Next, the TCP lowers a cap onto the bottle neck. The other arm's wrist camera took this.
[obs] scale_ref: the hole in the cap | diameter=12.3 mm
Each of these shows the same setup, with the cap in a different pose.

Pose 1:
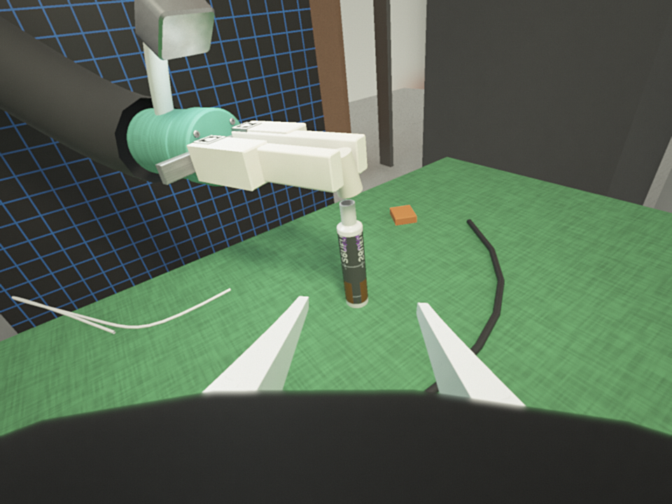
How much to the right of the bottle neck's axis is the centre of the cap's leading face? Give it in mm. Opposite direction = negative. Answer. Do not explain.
2.8
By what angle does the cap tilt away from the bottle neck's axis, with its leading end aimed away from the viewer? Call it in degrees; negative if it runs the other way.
3
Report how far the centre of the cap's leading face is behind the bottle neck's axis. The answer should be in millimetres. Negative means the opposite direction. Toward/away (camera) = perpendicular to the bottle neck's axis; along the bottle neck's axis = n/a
-4.4
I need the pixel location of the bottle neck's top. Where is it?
(347, 202)
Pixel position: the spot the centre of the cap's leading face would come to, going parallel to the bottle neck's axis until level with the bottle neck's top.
(351, 205)
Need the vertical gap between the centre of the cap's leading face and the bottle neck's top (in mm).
9.5 mm

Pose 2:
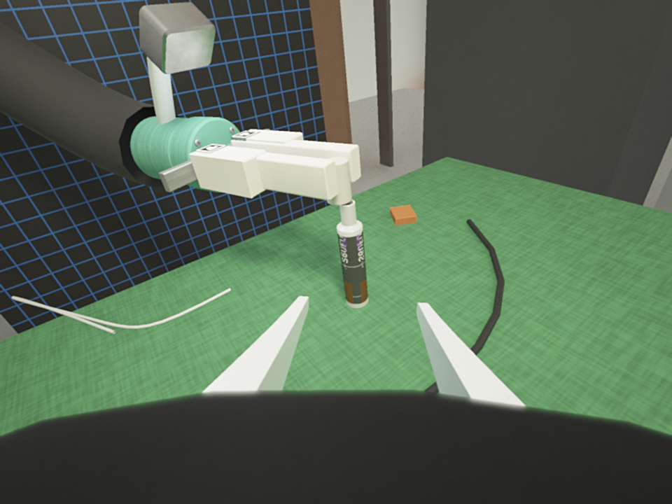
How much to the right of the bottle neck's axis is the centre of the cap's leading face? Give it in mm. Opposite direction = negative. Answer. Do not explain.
-4.8
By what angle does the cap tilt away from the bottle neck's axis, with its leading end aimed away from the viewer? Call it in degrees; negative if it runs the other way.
-2
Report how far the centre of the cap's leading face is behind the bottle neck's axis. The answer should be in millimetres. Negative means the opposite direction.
1.4
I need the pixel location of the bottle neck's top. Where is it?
(347, 202)
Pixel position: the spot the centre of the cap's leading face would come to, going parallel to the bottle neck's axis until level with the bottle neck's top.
(339, 202)
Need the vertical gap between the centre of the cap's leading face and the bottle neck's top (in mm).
1.9 mm

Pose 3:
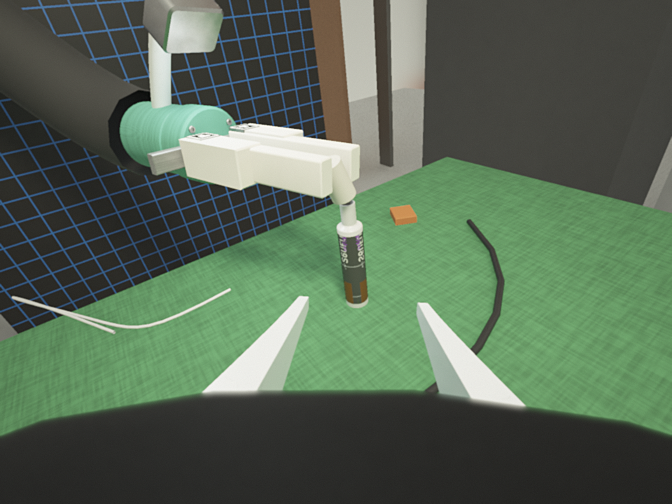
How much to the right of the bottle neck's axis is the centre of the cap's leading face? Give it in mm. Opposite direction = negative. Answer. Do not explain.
-1.3
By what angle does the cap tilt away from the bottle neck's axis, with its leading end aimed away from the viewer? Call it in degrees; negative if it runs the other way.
9
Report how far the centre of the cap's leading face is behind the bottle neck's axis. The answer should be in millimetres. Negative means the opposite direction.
-1.3
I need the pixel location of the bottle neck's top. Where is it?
(347, 202)
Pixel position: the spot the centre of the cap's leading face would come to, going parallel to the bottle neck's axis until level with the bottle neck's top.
(345, 203)
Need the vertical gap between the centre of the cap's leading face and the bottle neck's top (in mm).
5.2 mm

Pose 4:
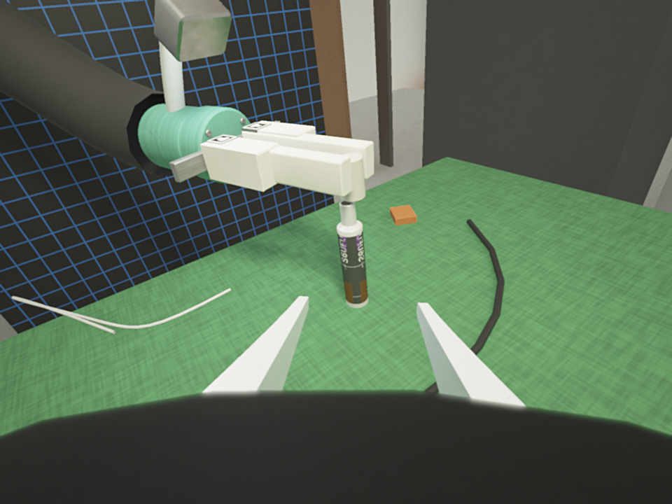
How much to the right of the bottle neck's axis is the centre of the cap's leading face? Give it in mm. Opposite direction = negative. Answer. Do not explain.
4.3
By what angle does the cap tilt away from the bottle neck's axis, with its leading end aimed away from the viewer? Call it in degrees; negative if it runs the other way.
1
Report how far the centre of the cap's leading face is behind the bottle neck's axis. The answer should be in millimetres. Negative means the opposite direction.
1.6
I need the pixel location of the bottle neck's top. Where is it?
(347, 202)
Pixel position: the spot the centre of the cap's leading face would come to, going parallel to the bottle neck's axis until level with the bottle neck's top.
(353, 201)
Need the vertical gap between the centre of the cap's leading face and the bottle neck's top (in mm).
3.4 mm

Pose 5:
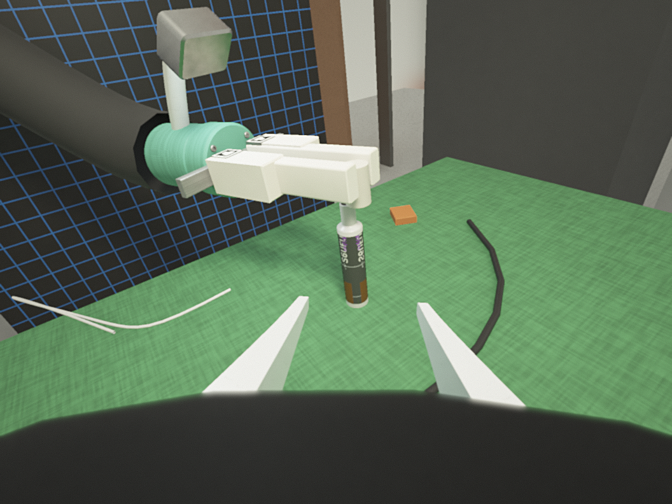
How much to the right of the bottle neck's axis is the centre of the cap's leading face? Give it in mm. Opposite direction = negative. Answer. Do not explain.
7.5
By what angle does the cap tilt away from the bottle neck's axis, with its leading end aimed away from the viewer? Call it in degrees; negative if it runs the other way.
-1
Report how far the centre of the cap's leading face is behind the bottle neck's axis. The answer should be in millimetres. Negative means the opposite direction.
-3.0
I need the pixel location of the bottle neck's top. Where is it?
(347, 202)
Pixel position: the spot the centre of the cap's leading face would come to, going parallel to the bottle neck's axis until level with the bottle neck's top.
(358, 203)
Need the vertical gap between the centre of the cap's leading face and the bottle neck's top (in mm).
0.3 mm
